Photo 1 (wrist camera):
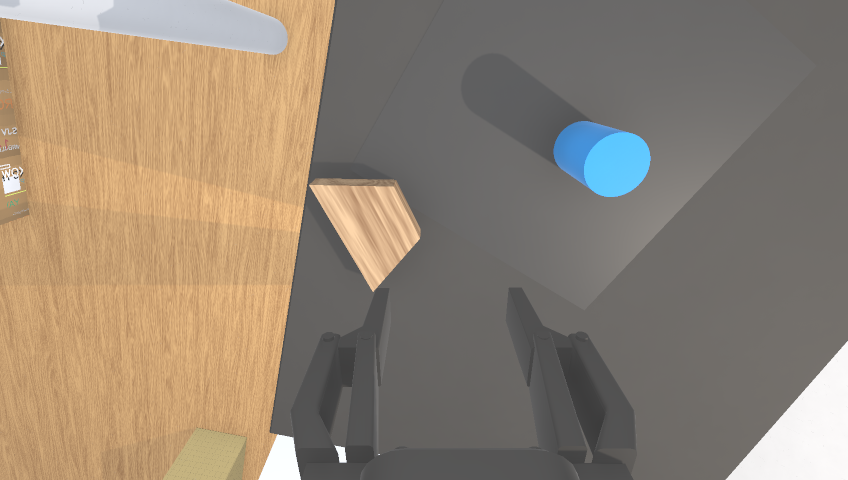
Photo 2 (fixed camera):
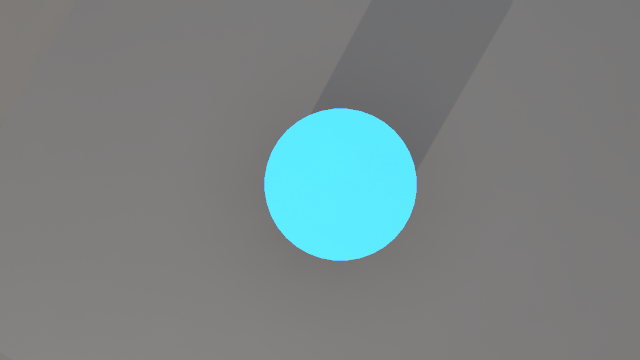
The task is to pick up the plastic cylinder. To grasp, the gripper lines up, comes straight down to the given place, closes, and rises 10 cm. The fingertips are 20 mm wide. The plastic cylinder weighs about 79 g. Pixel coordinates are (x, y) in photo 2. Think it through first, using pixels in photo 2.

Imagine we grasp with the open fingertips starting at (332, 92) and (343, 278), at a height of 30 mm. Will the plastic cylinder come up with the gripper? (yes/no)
Way in: clear.
The fingers overlap it by 34 mm from their tips.
Width at the pads: 41 mm
Once gripped, the pads press on it head-on.
Weight: about 79 g
Center of mass: (337, 189), 0 mm horizontally from the middle of where it's gripped
The pads can hold that.
Answer: yes
